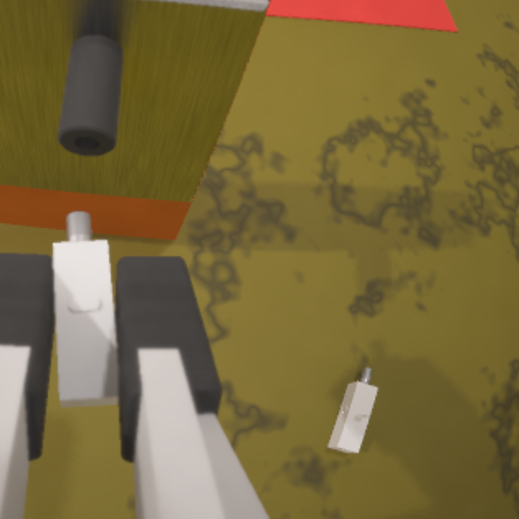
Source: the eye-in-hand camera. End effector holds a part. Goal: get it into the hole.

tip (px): (78, 216)
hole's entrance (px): (86, 143)
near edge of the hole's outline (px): (87, 136)
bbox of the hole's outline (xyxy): [73, 136, 99, 149]
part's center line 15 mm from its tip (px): (83, 311)
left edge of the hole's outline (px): (73, 141)
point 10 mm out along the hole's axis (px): (79, 200)
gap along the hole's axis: 12 mm
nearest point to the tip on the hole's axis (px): (78, 213)
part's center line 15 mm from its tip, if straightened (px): (66, 313)
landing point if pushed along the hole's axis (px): (86, 147)
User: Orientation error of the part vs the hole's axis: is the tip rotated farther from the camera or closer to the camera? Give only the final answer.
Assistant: farther
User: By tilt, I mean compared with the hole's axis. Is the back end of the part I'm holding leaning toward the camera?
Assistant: Yes.
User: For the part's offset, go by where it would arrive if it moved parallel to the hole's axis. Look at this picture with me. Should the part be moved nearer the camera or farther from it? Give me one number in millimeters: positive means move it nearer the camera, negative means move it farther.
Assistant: +1 mm
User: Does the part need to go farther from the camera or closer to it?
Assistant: Closer to the camera, by 1 mm.
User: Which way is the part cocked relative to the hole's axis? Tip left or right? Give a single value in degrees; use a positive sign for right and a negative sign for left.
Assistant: -9
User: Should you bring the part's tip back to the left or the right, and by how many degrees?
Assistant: The right, 9°
